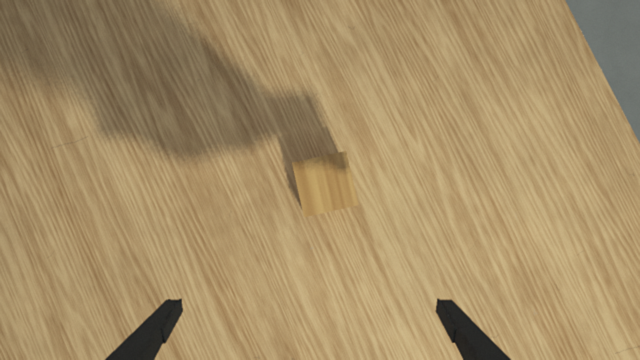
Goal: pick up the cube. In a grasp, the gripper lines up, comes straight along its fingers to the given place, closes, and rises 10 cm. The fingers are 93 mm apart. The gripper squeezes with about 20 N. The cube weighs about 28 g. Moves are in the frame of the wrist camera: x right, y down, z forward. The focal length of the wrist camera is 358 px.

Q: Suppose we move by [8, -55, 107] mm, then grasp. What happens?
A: It's held firmly, and lifts cleanly.
